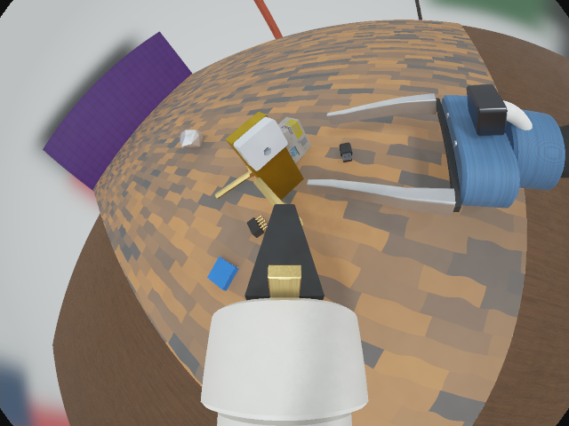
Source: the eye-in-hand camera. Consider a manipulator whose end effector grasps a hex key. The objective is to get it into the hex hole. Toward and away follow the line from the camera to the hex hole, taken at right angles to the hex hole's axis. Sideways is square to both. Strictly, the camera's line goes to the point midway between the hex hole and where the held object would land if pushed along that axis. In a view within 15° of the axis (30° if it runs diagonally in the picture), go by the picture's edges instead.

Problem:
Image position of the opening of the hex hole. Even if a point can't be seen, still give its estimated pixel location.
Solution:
(267, 151)
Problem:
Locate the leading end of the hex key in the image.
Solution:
(257, 181)
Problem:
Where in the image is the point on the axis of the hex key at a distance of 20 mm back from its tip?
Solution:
(266, 191)
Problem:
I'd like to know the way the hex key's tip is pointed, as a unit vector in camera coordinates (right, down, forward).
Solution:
[-0.50, -0.58, 0.64]
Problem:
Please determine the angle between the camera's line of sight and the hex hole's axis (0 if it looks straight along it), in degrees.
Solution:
37
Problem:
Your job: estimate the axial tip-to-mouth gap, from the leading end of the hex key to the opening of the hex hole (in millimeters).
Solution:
6
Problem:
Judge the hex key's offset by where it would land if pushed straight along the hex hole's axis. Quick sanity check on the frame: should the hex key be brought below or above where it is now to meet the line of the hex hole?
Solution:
Above
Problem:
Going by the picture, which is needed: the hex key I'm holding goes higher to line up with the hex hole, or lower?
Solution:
higher
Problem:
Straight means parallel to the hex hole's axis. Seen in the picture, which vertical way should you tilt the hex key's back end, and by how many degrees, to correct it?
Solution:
Up, 4°
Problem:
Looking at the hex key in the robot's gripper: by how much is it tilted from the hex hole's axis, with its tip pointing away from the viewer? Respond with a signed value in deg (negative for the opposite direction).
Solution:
1
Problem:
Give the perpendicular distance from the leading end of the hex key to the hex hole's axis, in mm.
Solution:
31
